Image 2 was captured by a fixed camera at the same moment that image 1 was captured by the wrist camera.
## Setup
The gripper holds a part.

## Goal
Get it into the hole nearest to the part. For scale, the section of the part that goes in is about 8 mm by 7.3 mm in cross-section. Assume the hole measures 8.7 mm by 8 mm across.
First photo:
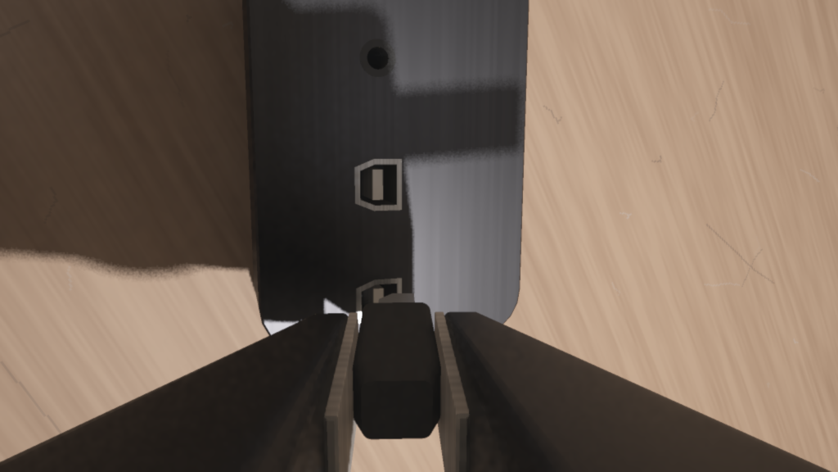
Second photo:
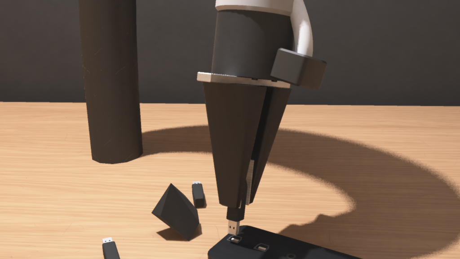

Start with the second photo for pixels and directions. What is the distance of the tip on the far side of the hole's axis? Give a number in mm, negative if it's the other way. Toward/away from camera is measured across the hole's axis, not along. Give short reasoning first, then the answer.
The second photo: tip at [233, 233], hole at [235, 238]
The first photo: tip at [396, 311], hole at [379, 303]
Let g be the gap along the axis, d the offset away from the second photo's camera, and s the offset to the right in the second photo
s ≈ -1.3 mm
In the second photo it looks 4.5 mm out along the axis: 0.86 g + 0.52 d = 4.5
In the first photo it looks 1.5 mm across the axis (right is positive): -0.99 d + 0.14 s = 1.5
Solving: g = 6.3 mm, d = -1.7 mm
So: -1.7

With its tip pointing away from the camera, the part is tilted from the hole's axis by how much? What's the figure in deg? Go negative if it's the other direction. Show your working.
If it were straight, the part would be seen about 59° from end-on
It's seen about 73° from end-on
Its rear end leans 73 - 59 = 14° away from the camera, so its tip points toward the camera
So: -14

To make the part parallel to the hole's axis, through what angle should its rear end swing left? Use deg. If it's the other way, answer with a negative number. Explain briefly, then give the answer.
Tip at [233, 233]
20 mm back along its center line: [236, 209]
If it were straight, that would be at [233, 211]
The difference has a component of 3.0 px right
At about 1.22 px/mm, that's 3.0 / 1.22 = 2.5 mm
Its rear end leans asin(2.5 / 20) = 7° that way, so its tip points left
So: +7

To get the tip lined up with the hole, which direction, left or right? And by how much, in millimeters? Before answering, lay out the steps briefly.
Tip at [233, 233], hole at [235, 238]
Gap along the axis ≈ 6.3 mm
Pushed straight in, it lands at [233, 239]
Its miss has a component of 1.5 px left
Scale that way ≈ 1.2 px/mm
Offset = 1.5 / 1.2 = 1.2 mm
So: Right, 1.2 mm

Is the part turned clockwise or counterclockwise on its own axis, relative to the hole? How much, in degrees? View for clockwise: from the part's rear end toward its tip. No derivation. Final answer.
0°
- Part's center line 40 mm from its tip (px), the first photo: [396, 392]
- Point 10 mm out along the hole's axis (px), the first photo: [391, 316]
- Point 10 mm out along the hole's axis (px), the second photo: [234, 228]
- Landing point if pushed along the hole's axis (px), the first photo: [388, 303]
